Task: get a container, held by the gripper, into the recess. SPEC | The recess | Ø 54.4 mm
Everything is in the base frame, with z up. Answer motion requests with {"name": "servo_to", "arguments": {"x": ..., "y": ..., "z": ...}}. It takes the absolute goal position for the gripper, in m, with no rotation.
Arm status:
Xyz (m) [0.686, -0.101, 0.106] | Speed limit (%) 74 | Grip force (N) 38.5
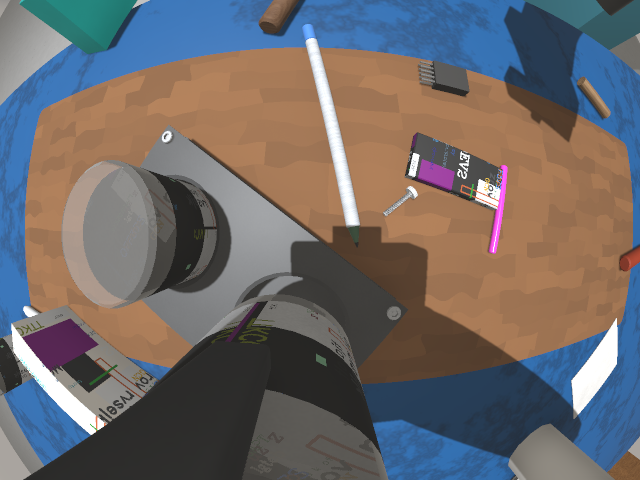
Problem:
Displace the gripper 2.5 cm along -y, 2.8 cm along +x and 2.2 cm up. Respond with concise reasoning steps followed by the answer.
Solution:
Now at [0.686, -0.101, 0.106]
Move by [0.028, -0.025, 0.022]
x: 0.686 + 0.028 = 0.714
y: -0.101 - 0.025 = -0.126
z: 0.106 + 0.022 = 0.128
So: {"name": "servo_to", "arguments": {"x": 0.714, "y": -0.126, "z": 0.128}}
